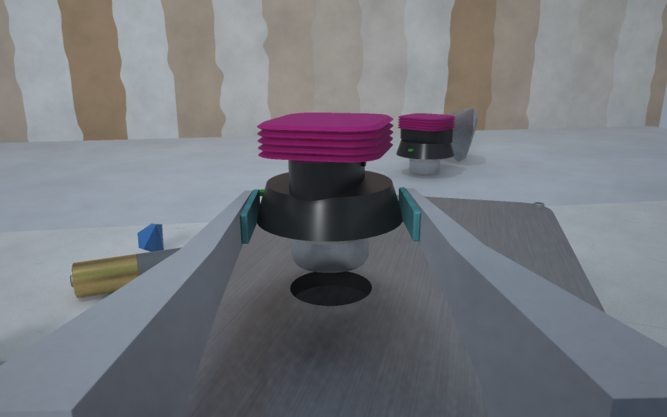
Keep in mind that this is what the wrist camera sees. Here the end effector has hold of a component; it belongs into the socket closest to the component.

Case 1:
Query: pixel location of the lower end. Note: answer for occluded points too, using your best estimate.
x=330, y=258
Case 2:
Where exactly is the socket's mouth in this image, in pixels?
x=331, y=286
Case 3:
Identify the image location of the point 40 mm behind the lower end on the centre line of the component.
x=328, y=141
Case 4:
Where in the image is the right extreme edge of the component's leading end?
x=366, y=257
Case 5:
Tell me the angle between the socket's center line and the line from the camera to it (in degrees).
64°
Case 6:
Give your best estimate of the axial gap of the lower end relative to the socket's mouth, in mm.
5.4 mm
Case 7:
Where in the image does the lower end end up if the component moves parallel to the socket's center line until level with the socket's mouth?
x=330, y=272
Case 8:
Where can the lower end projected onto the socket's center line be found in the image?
x=330, y=271
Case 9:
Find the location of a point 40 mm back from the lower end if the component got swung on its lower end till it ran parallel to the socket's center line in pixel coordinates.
x=328, y=141
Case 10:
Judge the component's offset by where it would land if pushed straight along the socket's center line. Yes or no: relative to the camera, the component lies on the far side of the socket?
Yes
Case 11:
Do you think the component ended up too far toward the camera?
No
